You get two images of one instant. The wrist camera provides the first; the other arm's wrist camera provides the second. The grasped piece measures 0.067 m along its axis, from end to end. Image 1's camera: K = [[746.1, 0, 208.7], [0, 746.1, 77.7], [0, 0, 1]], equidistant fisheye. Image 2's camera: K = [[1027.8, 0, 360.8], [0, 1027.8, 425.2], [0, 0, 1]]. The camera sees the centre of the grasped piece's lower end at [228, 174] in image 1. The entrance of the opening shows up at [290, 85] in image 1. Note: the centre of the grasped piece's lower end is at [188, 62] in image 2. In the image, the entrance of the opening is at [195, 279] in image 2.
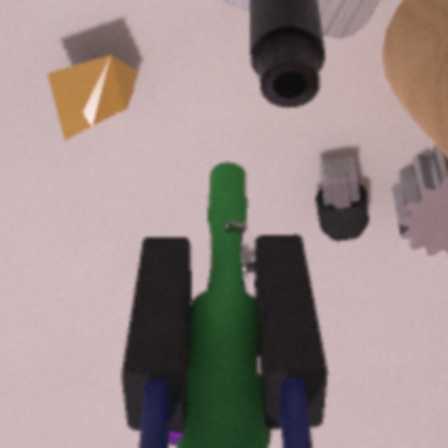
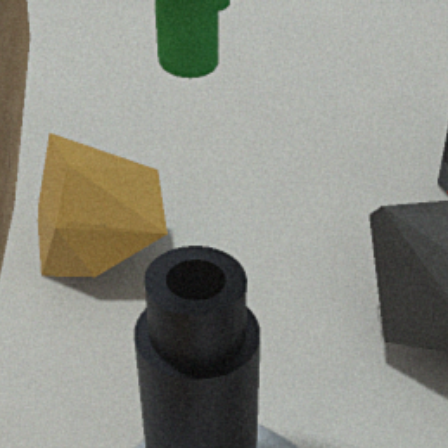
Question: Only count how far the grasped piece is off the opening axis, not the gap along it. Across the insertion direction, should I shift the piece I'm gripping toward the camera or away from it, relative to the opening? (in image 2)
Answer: I should shift it toward the camera.
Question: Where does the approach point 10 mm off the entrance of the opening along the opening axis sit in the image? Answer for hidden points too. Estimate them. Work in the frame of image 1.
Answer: [292, 116]
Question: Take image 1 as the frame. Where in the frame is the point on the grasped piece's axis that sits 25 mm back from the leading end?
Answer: [225, 277]
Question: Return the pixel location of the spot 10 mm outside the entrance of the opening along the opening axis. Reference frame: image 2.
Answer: [193, 219]
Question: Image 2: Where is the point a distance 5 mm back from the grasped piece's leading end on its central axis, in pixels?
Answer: [187, 23]
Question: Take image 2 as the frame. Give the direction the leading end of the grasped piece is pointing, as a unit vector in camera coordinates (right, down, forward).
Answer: [-0.10, 0.63, 0.77]
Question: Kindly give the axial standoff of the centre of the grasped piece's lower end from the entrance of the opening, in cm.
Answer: 2.31
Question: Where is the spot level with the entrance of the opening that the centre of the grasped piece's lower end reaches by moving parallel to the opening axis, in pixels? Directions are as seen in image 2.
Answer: [193, 212]
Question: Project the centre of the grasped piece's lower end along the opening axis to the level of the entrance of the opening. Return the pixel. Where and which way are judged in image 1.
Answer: [229, 97]
